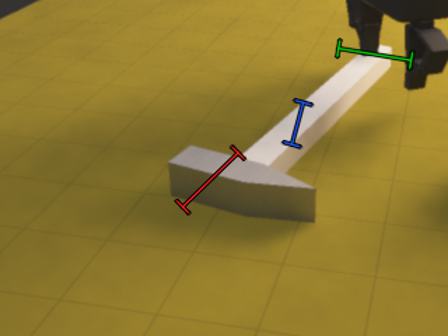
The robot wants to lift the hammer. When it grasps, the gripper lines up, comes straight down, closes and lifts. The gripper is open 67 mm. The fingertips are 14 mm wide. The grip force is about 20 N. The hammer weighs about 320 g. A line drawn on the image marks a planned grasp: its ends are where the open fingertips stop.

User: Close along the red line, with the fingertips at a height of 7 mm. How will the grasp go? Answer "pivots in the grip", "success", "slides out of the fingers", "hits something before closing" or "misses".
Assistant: success
